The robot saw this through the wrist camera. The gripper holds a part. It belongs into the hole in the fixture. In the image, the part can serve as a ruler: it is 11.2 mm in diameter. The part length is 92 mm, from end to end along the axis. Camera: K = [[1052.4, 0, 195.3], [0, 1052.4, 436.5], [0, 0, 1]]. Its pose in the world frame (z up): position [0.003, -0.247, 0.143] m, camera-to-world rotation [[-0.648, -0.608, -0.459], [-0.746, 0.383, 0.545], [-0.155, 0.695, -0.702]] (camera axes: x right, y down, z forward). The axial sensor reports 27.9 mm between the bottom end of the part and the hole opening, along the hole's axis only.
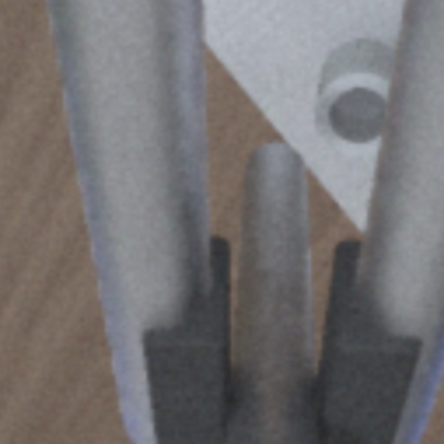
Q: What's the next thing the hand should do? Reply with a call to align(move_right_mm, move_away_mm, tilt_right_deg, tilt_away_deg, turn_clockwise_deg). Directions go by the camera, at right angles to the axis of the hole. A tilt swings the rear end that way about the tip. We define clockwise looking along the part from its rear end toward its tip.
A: align(14.2, 1.7, -5, 8, 0)
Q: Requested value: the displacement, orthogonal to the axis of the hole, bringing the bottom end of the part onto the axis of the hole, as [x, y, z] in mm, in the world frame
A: [-11.1, -9.1, 0.0]
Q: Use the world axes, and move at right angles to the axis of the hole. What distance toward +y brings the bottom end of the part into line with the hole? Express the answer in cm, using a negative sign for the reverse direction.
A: -0.91
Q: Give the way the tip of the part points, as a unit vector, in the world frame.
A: [-0.04, 0.15, -0.99]
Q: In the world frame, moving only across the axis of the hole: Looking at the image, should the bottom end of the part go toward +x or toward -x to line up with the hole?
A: -x
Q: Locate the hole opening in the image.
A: (359, 116)
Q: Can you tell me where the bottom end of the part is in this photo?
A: (274, 172)
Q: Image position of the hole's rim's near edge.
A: (364, 87)
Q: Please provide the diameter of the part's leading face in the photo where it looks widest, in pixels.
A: 62
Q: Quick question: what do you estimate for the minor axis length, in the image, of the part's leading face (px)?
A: 58
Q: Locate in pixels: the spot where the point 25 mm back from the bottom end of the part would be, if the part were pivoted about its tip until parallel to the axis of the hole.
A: (259, 251)
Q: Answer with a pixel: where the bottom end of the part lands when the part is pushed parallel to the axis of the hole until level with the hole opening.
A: (289, 99)
